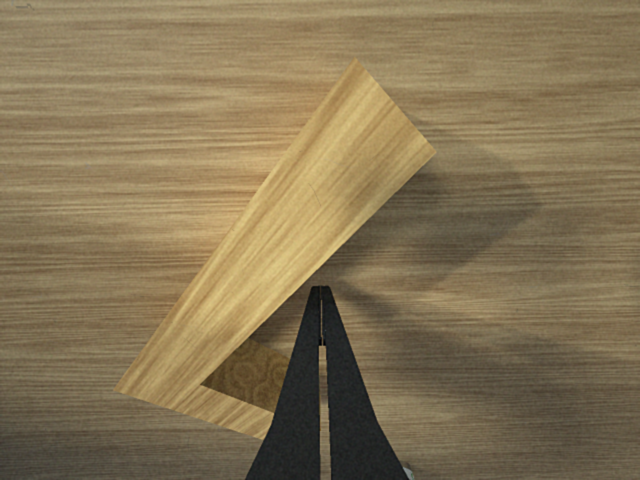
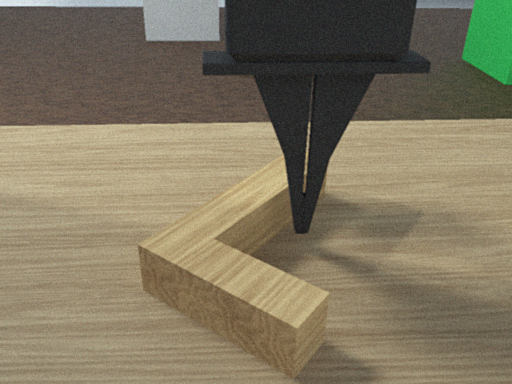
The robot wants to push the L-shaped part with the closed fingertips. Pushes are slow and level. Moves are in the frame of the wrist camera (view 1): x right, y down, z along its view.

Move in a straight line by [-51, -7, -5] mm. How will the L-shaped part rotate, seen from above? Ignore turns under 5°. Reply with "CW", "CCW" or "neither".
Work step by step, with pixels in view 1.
The push goes from [320, 288] to [202, 275].
In view 1, it goes mostly left.
The center of mass is at [247, 321]. Projected to the push's height, it's at [250, 311].
The push's line passes above the center of mass.
Pushing left, above the center of mass, turns it counterclockwise.
Answer: CCW
